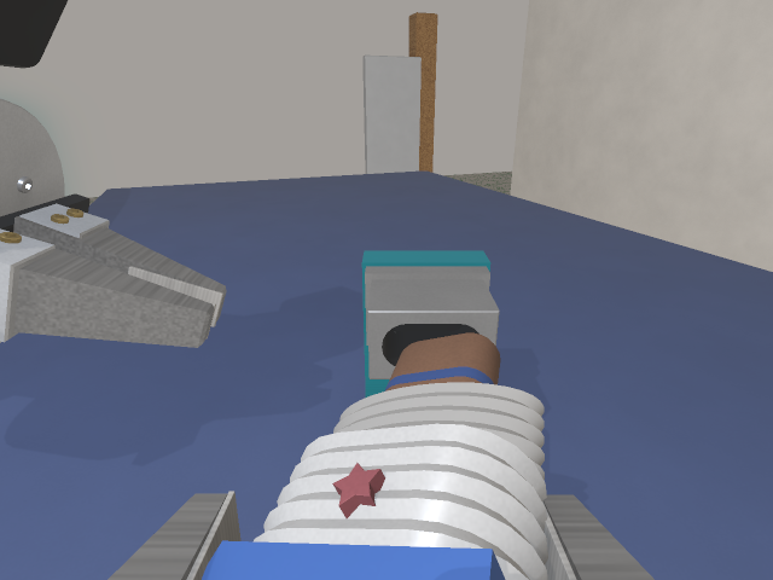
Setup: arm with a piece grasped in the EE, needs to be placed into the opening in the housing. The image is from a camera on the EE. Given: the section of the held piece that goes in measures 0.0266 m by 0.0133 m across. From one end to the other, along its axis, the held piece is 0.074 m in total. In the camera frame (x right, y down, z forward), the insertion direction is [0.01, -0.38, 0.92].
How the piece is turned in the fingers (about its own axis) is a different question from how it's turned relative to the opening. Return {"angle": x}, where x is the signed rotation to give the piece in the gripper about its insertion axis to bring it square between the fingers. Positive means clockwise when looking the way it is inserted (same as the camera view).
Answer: {"angle": 22}
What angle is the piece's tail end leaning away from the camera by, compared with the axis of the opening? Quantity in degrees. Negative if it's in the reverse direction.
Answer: 3
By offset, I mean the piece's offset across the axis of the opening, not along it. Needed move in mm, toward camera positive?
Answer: 1.2 mm
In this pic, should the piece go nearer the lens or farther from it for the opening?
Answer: Nearer
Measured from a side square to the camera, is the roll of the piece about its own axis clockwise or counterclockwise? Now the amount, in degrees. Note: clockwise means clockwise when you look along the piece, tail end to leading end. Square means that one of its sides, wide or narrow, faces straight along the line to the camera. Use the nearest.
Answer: 31° counterclockwise
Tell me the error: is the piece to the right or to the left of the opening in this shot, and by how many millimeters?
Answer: To the right, 3.8 millimeters
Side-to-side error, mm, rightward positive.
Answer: 3.8 mm
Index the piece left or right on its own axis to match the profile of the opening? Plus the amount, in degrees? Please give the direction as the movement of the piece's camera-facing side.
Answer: 21° right
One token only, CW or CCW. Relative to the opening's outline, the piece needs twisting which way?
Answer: CW
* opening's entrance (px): (432, 346)
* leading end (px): (449, 357)
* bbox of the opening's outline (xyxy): [382, 323, 482, 369]
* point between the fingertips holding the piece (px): (384, 519)
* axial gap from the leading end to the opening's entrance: 4.8 mm
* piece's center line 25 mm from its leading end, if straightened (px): (462, 419)
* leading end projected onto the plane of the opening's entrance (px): (447, 348)
